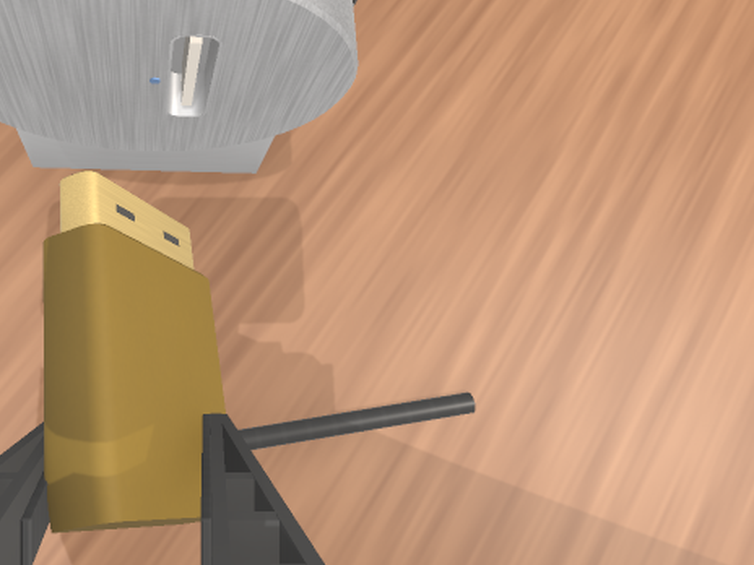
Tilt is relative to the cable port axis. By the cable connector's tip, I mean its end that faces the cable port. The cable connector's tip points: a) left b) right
a

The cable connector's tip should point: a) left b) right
b

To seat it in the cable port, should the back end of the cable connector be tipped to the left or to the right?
left

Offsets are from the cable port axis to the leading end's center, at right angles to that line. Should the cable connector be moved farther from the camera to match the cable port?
No

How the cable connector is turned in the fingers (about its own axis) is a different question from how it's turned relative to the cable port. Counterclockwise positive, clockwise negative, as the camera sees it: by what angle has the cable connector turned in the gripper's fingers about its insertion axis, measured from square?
27°

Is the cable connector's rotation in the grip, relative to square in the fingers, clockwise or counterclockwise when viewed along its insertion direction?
Counterclockwise

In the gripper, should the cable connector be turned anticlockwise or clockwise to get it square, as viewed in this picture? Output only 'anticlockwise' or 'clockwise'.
clockwise

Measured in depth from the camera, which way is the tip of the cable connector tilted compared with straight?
Away from the camera

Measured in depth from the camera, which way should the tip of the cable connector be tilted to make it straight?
Toward the camera

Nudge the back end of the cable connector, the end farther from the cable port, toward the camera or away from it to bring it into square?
Away from it

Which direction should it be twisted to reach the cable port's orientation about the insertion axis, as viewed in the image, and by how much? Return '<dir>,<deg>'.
clockwise,32

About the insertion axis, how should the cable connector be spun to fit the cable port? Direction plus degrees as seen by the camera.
CW 32°

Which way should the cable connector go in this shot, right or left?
It should go right.

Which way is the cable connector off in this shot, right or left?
It's off to the left.

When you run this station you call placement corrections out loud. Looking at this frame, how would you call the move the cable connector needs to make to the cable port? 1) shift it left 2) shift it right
2
